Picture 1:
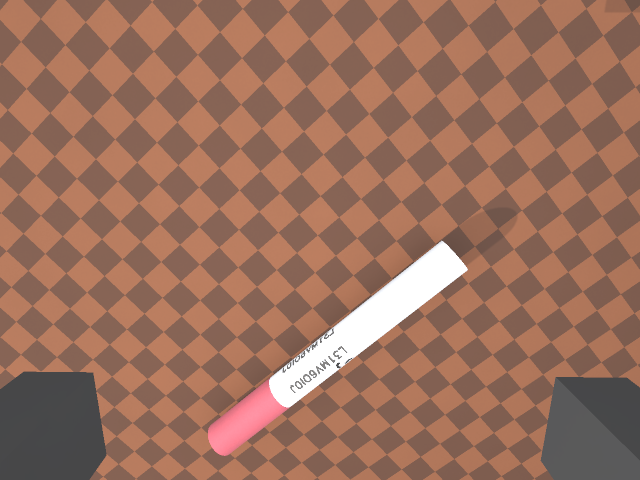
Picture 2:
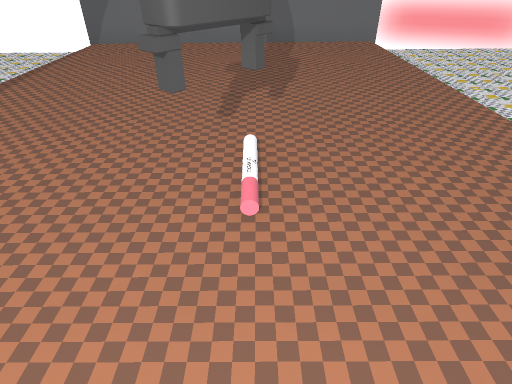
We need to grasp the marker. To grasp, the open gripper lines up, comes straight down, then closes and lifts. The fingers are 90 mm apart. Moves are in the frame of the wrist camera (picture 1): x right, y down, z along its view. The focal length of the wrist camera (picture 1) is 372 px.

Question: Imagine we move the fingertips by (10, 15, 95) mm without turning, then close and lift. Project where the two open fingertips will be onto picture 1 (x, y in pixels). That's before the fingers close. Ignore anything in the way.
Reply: (245, 350) and (442, 351)

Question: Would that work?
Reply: Yes.
